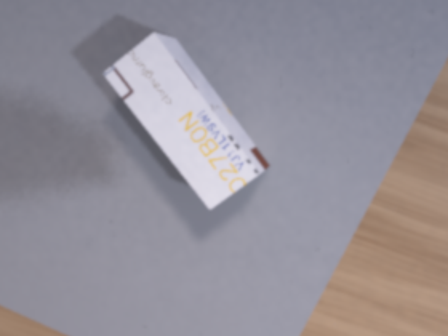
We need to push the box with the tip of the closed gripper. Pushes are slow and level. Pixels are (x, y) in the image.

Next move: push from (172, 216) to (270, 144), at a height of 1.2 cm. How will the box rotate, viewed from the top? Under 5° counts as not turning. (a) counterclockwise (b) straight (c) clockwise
a
